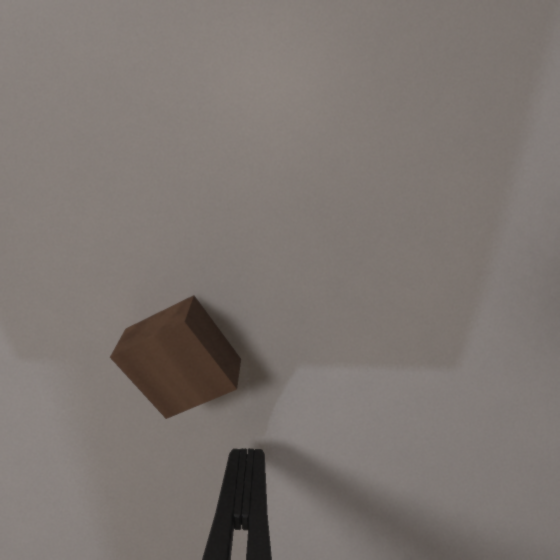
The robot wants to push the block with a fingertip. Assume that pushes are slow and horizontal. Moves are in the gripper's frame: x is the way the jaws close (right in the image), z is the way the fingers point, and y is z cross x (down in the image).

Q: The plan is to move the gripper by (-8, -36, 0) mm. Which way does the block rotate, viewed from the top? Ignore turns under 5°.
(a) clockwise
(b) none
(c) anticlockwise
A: c

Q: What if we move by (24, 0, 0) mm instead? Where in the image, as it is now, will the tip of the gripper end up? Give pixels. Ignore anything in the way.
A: (333, 456)

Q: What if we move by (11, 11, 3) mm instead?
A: (287, 472)

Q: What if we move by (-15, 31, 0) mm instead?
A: (200, 522)
